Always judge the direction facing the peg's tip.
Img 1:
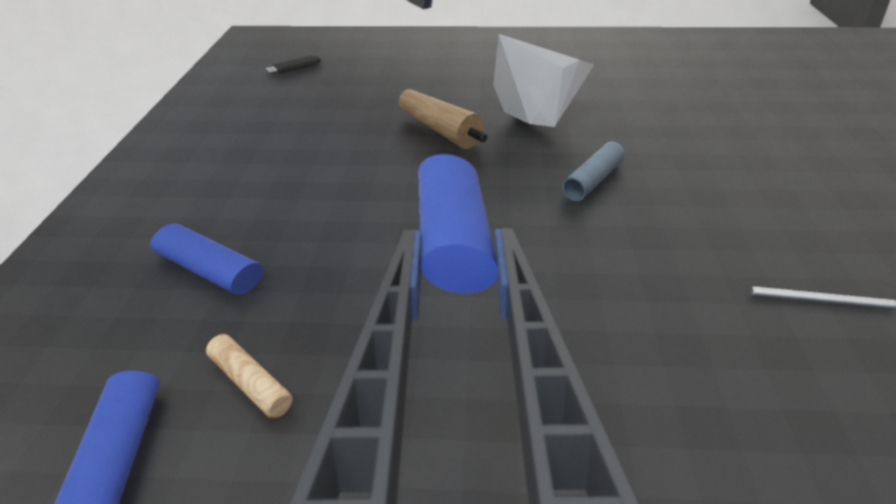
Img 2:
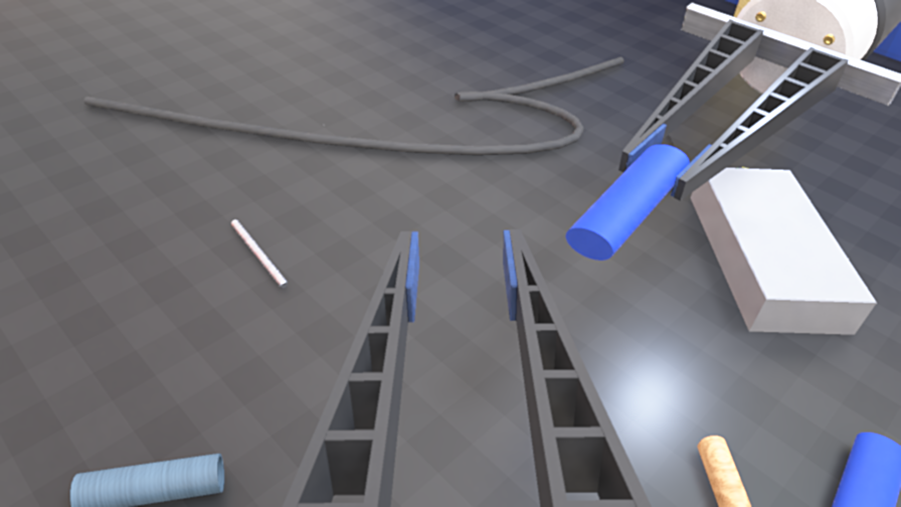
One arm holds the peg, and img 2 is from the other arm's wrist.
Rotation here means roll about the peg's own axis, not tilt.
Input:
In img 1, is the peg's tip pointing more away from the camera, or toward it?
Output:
away
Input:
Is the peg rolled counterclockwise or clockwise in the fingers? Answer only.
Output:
counterclockwise
